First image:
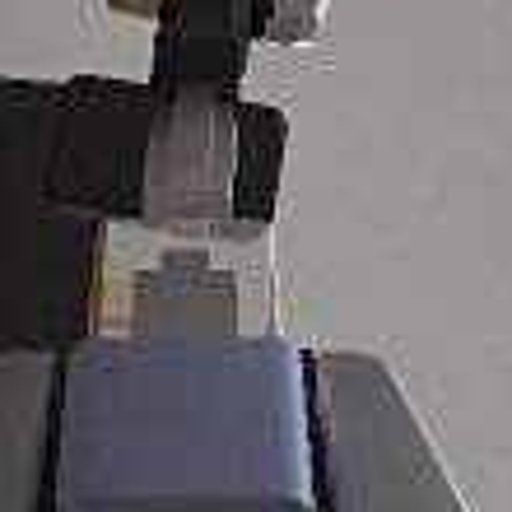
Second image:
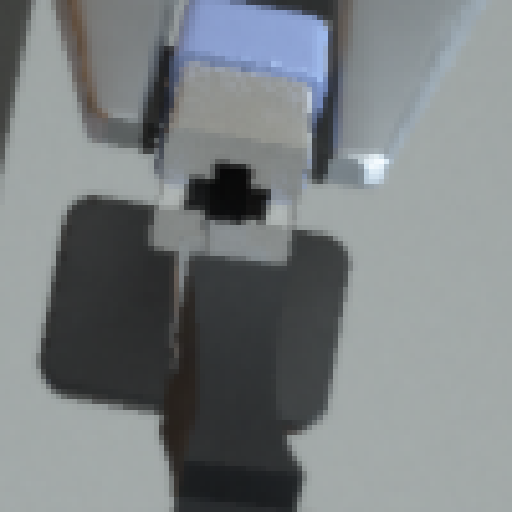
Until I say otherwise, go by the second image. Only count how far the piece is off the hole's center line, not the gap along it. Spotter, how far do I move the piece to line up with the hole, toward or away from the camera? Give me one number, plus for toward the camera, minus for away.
-2.6 mm
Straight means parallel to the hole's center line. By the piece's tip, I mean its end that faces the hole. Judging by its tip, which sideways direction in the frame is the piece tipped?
Left
